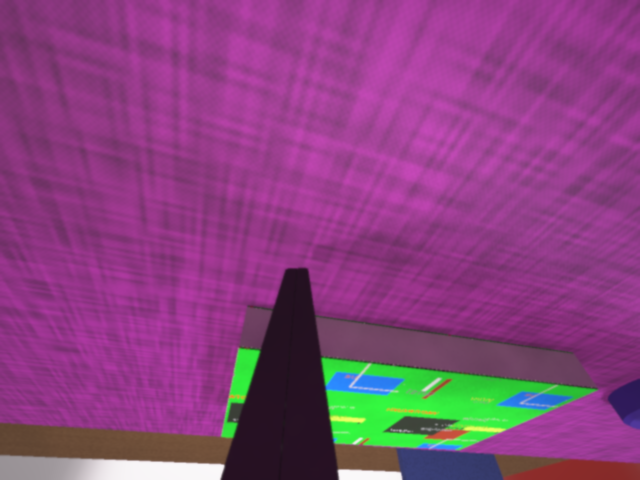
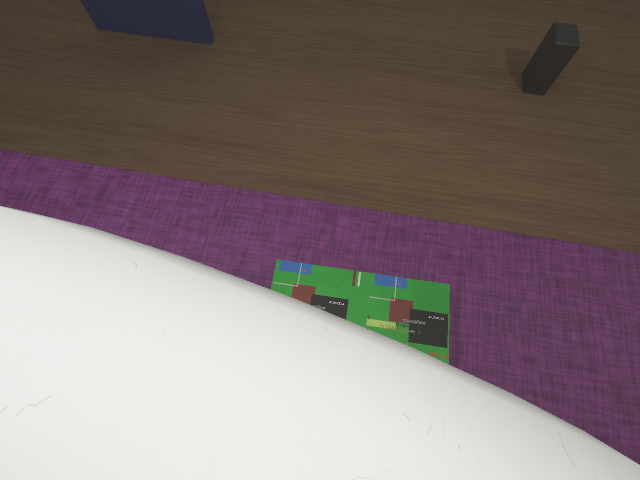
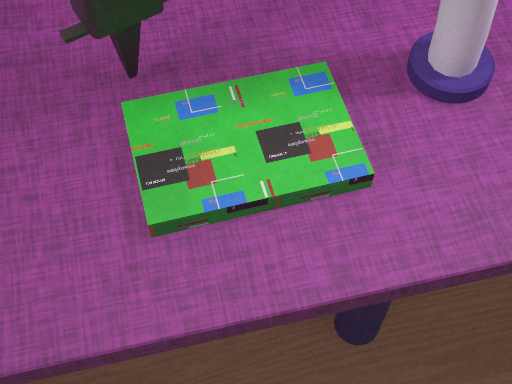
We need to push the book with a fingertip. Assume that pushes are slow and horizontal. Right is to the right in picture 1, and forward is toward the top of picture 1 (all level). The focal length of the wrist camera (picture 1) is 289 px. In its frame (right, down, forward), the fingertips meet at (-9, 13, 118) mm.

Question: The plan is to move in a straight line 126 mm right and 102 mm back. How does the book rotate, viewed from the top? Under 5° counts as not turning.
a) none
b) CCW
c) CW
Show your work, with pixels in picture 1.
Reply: The push goes from (297, 272) to (498, 373).
In picture 1, it goes mostly right.
The center of mass is at (383, 398).
The push's line passes above the center of mass.
Pushing right, above the center of mass, turns it clockwise.
Answer: c
